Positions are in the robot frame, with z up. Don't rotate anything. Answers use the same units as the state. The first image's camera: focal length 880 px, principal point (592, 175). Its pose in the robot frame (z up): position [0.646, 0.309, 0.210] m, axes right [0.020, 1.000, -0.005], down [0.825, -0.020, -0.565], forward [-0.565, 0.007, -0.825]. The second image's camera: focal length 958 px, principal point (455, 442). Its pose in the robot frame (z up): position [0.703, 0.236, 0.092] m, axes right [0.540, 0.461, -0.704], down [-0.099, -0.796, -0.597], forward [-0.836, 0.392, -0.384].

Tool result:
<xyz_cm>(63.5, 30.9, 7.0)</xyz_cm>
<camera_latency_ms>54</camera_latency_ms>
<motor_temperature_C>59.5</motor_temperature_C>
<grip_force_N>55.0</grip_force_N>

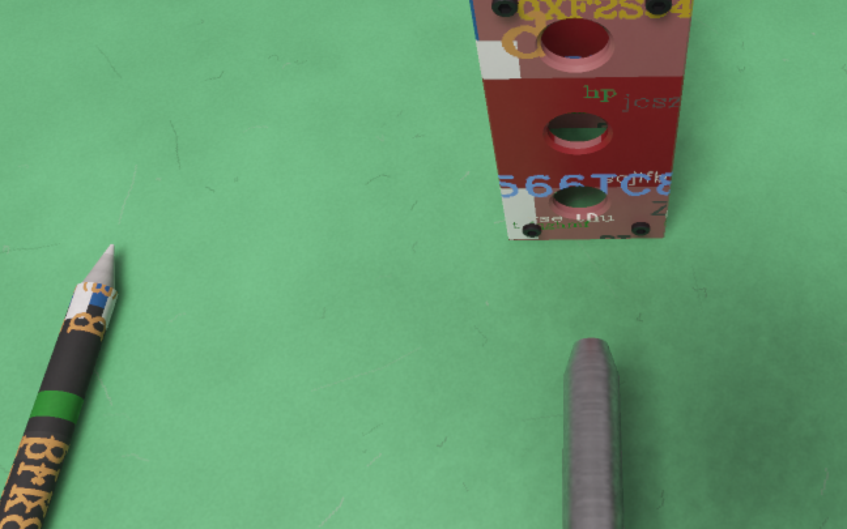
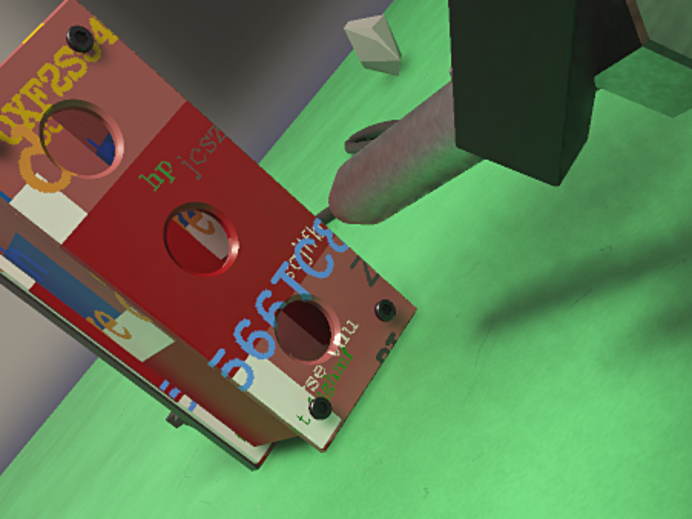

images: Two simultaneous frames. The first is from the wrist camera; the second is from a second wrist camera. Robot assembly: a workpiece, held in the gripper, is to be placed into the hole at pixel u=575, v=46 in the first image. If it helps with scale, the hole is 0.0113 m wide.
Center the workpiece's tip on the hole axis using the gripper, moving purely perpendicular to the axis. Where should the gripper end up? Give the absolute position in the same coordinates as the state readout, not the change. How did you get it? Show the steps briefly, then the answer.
Now at (63.5, 30.9, 7.0)
Move by (0.0, -0.2, 3.3)
x: 63.5 + 0.0 = 63.5
y: 30.9 - 0.2 = 30.7
z: 7.0 + 3.3 = 10.3
=> (63.5, 30.7, 10.3)

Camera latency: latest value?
54 ms
